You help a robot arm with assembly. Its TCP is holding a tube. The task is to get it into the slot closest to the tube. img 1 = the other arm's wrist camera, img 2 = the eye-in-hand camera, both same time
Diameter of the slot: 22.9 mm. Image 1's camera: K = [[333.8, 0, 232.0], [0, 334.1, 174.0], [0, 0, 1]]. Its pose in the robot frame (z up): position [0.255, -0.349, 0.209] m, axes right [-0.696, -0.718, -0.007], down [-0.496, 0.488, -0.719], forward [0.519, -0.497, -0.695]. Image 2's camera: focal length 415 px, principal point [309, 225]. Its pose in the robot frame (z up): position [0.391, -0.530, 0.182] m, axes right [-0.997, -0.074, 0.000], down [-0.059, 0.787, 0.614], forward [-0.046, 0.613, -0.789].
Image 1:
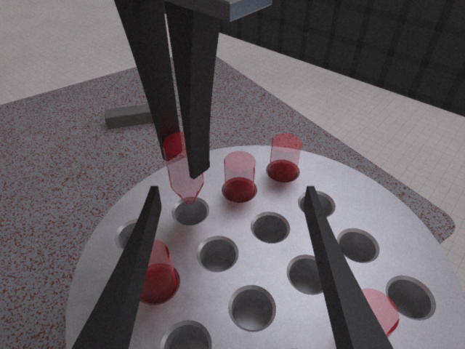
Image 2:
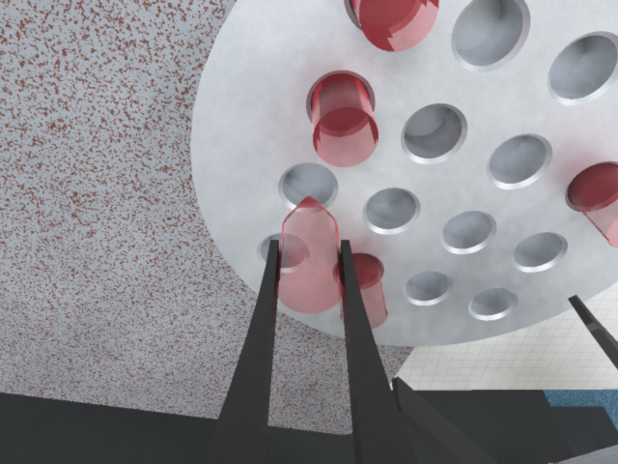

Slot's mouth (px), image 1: [190, 210]
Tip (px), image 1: [189, 202]
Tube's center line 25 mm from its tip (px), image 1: [186, 175]
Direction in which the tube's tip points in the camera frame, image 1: [0.00, 0.72, 0.70]
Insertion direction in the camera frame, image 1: [0.01, 0.72, 0.70]
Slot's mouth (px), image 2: [308, 189]
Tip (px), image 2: [309, 200]
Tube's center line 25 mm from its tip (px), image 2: [309, 239]
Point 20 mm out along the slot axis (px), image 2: [308, 216]
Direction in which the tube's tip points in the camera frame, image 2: [0.00, -0.61, 0.79]
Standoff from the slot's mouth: 9.2 mm
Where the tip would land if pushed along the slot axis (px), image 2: [309, 189]
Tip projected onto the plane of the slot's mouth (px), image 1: [191, 211]
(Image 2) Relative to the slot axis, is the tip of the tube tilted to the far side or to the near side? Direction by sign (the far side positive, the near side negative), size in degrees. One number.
0
